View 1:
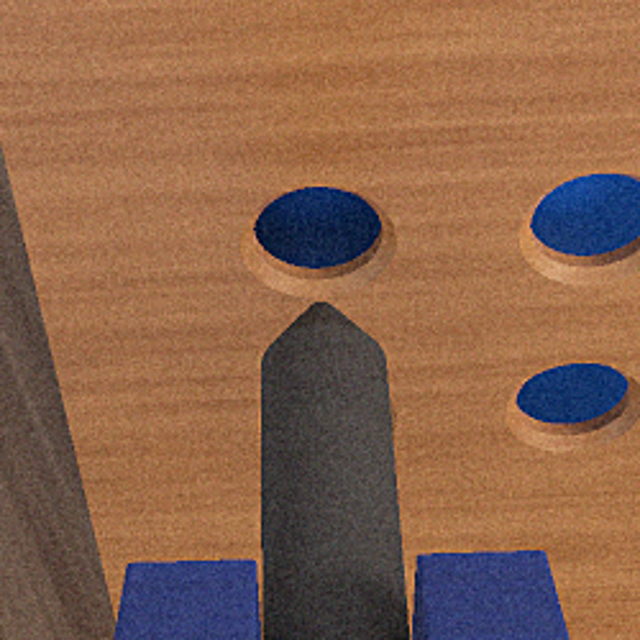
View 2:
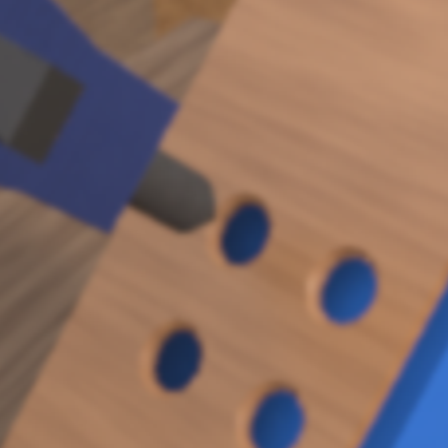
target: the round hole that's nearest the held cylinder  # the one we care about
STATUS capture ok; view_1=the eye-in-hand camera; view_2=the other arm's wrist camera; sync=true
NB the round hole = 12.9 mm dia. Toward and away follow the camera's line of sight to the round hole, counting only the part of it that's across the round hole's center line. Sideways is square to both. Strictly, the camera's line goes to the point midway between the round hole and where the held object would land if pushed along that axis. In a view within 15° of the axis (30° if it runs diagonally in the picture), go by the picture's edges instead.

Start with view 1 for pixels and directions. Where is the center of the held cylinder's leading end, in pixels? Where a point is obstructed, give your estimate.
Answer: (321, 311)
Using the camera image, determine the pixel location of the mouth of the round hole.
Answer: (318, 244)
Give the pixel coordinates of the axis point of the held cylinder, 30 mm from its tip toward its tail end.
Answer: (333, 584)
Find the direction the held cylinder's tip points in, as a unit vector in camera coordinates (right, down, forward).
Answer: [-0.03, -0.69, 0.72]
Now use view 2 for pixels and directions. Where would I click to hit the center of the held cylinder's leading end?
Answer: (211, 216)
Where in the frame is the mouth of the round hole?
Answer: (238, 231)
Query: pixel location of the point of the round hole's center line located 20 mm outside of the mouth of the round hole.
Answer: (175, 196)
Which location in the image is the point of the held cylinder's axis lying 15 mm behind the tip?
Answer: (161, 188)
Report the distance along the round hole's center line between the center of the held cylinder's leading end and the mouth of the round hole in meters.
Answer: 0.0091 m
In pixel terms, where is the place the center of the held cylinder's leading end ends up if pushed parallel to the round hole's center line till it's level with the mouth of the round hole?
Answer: (238, 231)
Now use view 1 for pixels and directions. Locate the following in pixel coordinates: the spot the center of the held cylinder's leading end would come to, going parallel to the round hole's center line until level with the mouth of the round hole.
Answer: (318, 244)
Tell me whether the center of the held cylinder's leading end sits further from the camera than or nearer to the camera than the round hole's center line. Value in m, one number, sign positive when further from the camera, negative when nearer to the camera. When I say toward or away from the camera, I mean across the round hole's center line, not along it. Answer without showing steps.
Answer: 0.0000
